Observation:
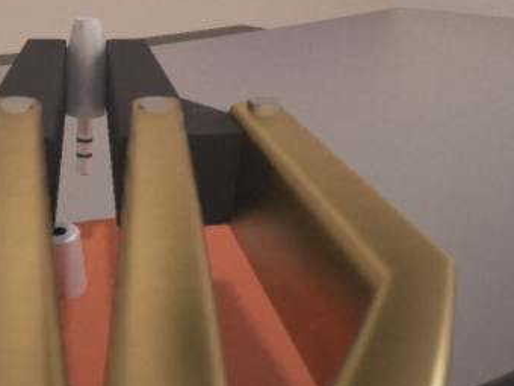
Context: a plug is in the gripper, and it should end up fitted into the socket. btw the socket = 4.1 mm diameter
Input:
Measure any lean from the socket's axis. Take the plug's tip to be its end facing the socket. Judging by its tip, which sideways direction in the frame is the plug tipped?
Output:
Left
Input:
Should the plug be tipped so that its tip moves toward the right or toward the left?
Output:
Its tip should move toward the right.
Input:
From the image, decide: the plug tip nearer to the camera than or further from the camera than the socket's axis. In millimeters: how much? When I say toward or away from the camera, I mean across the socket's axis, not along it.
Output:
8.6 mm further
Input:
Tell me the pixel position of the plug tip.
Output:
(83, 173)
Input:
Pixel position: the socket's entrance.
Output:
(57, 231)
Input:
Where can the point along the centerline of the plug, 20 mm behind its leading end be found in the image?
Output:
(86, 86)
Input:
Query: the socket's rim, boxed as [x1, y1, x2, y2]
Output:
[48, 227, 66, 236]
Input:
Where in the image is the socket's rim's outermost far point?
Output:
(57, 227)
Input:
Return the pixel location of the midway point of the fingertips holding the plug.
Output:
(86, 71)
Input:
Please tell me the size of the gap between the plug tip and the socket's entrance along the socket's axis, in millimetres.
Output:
9.3
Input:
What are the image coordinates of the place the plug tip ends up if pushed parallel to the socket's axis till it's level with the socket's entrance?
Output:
(88, 209)
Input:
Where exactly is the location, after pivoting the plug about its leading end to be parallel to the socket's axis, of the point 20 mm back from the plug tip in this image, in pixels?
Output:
(73, 87)
